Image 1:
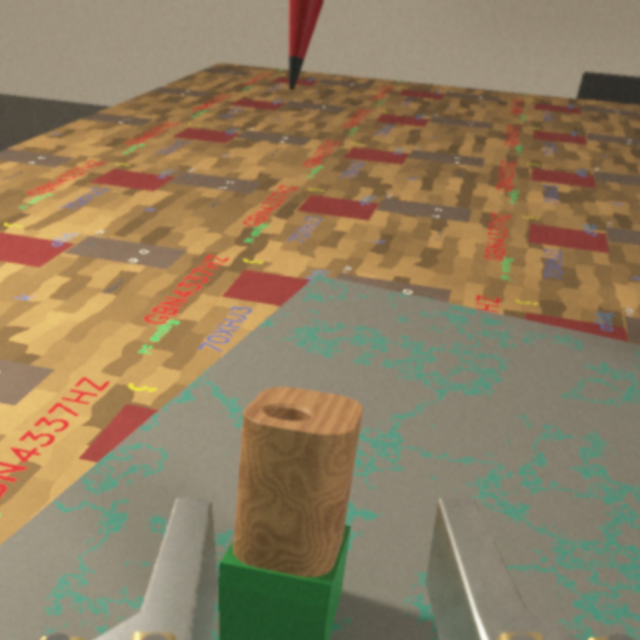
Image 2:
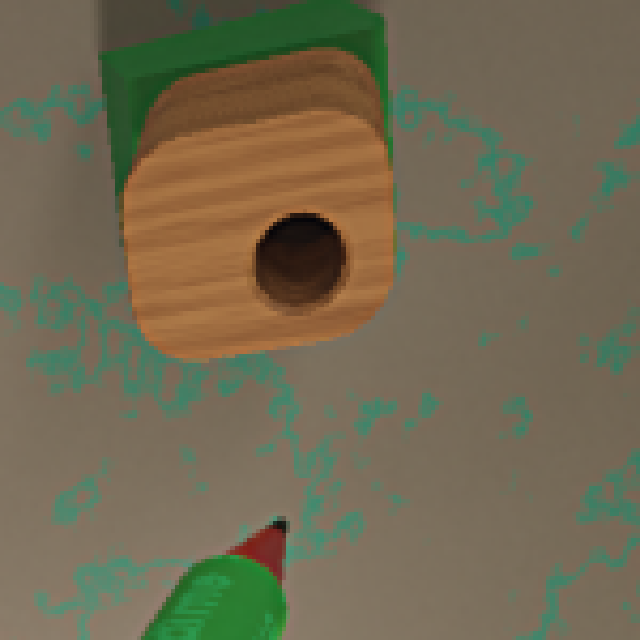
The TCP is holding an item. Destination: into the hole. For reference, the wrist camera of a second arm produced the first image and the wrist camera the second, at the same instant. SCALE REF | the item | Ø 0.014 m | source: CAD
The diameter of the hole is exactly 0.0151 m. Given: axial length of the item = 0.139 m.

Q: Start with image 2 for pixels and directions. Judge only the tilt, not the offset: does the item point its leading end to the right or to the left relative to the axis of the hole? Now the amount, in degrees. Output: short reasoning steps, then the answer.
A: Leading end at (282, 522)
30 mm back along its center line: (226, 614)
If it were straight, that would be at (279, 619)
The difference has a component of 53.0 px to the left
At about 8.59 px/mm, that's 53.0 / 8.59 = 6.2 mm
Its back end leans asin(6.2 / 30) = 12° that way, so its leading end points to the right
So: 12° right
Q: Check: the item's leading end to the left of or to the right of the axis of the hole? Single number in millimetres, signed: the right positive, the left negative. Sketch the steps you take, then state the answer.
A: Leading end at (282, 522), hole at (298, 261)
Gap along the axis ≈ 89.9 mm
Pushed straight in, it lands at (287, 319)
Its miss has a component of 9.8 px to the left
Scale that way ≈ 6.14 px/mm
Offset = 9.8 / 6.14 = 1.6 mm
So: -1.6
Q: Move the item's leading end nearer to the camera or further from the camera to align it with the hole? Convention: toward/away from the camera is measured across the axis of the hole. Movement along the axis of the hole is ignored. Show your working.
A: Image 2: leading end at (282, 522), hole at (298, 261)
Image 1: leading end at (291, 88), hole at (288, 411)
Let g be the gap along the axis, d the offset away from image 2's camera, and s the offset to the right in image 2
s ≈ -1.6 mm
In image 2 it looks 31.7 mm out along the axis: 0.25 g + 0.97 d + 0.01 s = 31.7
In image 1 it looks 86.6 mm out along the axis: 0.95 g + 0.09 d - 0.3 s = 86.6
Solving: g = 89.7 mm, d = 9.6 mm
So: Nearer
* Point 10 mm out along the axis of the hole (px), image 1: (291, 382)
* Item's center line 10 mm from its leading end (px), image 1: (298, 47)
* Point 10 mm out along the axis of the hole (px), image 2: (298, 278)
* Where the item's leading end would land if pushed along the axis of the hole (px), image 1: (263, 405)
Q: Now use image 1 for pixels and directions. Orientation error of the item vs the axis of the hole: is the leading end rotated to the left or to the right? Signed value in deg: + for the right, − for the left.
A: -5
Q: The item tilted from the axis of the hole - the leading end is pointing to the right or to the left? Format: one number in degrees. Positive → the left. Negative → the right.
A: 5
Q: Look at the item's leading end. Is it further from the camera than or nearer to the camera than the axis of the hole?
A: Further
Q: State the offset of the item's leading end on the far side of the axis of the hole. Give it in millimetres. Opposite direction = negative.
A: 4.3
